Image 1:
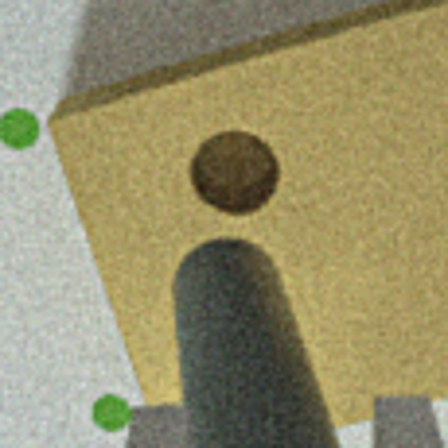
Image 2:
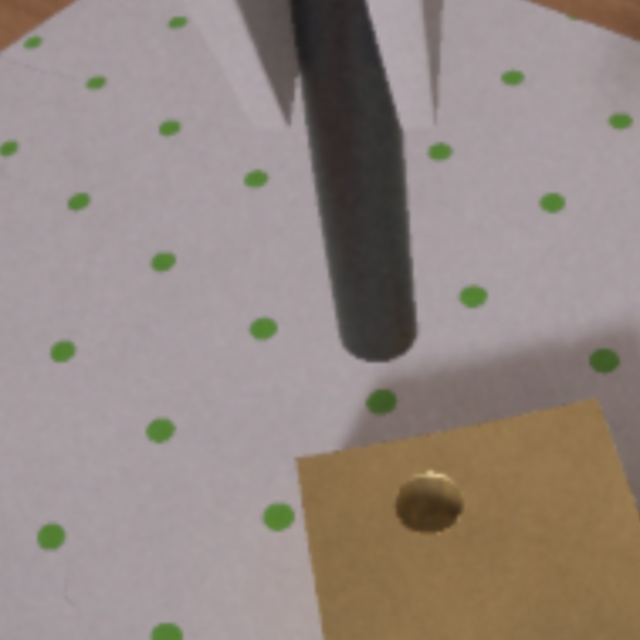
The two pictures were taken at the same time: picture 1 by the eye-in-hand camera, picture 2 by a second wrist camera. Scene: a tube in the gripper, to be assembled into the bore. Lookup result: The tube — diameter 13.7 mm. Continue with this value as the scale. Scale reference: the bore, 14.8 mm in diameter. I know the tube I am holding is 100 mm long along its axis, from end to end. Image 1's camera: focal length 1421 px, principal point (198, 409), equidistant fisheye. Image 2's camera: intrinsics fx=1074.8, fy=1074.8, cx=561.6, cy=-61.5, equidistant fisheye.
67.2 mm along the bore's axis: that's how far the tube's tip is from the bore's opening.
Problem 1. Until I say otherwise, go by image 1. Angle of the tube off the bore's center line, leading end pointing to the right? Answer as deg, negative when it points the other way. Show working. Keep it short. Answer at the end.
Leading end at (227, 290)
30 mm back along its center line: (245, 373)
If it were straight, that would be at (228, 375)
The difference has a component of 16.9 px to the right
At about 9.65 px/mm, that's 16.9 / 9.65 = 1.8 mm
Its tail end leans asin(1.8 / 30) = 3° that way, so its leading end points to the left
Final answer: -3

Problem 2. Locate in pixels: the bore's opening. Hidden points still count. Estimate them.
(235, 172)

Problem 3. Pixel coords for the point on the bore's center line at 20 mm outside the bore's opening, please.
(236, 200)

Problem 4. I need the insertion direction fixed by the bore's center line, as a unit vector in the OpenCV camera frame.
[0.01, -0.38, 0.93]

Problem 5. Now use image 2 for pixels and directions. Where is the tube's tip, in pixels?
(378, 330)

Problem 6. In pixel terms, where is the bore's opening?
(428, 503)

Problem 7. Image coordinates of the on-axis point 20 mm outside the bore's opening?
(418, 461)

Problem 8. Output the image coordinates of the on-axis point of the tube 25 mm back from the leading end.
(366, 236)

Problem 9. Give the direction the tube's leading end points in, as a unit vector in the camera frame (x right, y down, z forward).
[-0.05, 0.83, 0.55]

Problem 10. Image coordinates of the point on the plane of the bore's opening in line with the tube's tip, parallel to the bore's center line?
(420, 502)

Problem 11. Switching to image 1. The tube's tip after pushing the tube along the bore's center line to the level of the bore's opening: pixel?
(224, 172)

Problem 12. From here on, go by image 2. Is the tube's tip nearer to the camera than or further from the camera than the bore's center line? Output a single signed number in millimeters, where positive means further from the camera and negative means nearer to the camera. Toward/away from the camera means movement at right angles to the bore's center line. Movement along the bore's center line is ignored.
0.6
